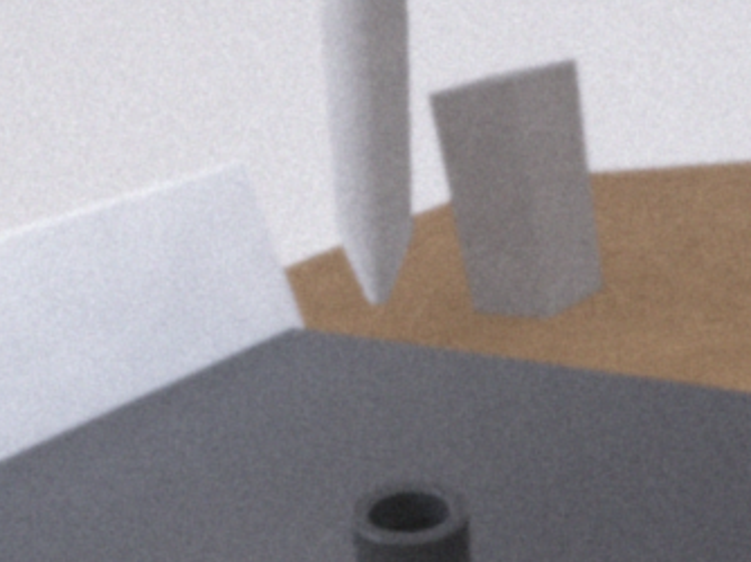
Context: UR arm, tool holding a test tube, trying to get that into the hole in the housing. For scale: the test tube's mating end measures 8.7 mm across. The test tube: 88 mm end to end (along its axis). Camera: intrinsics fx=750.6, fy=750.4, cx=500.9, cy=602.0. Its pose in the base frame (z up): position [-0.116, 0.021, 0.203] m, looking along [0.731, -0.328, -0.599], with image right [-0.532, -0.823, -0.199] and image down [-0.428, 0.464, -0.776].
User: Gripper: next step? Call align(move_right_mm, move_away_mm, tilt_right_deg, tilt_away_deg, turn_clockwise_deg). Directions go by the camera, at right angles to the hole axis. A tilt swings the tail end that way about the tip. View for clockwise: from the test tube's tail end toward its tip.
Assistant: align(1.4, -8.3, -3, -1, 0)
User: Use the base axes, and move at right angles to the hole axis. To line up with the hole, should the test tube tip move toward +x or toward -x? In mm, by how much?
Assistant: 8 mm -x
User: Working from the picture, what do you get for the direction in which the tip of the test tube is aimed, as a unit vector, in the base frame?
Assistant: [0.13, 0.21, -0.97]
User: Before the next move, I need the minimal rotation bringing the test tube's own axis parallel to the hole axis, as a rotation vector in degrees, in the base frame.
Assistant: [-3, 1, 0]
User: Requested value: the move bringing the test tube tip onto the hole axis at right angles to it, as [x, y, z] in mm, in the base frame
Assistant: [-8.1, 2.2, -0.6]
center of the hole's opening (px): [409, 508]
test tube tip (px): [378, 301]
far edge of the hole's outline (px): [407, 488]
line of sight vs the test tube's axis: 74°
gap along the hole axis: 24 mm
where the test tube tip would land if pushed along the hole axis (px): [395, 478]
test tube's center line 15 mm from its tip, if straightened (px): [364, 155]
